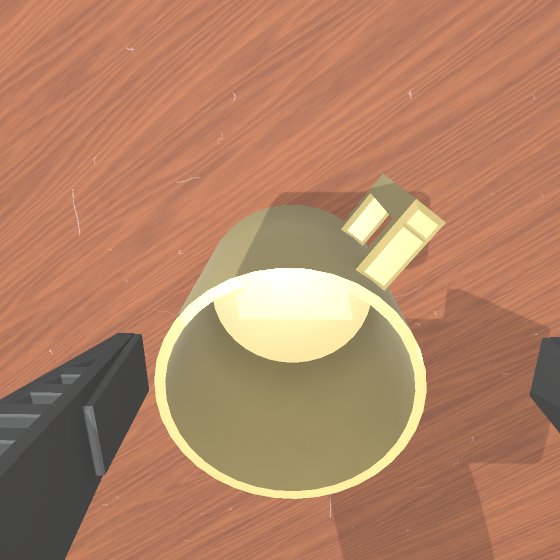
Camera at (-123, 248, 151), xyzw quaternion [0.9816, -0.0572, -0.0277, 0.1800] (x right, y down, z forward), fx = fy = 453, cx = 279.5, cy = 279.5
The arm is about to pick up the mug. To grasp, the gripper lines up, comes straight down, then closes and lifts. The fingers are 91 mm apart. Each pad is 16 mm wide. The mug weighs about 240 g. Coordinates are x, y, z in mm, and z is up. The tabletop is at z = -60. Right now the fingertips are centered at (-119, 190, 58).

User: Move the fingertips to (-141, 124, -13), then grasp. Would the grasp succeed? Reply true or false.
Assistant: false

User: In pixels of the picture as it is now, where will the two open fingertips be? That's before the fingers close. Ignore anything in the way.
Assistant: (183, 413) and (391, 416)

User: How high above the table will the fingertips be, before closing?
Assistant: 47 mm

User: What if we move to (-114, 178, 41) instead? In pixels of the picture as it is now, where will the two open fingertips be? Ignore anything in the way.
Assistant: (194, 365) and (522, 369)

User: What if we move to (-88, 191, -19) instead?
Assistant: (285, 251) and (521, 252)

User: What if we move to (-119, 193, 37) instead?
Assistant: (169, 316) and (499, 318)

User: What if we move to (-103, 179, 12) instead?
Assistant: (242, 316) and (513, 319)
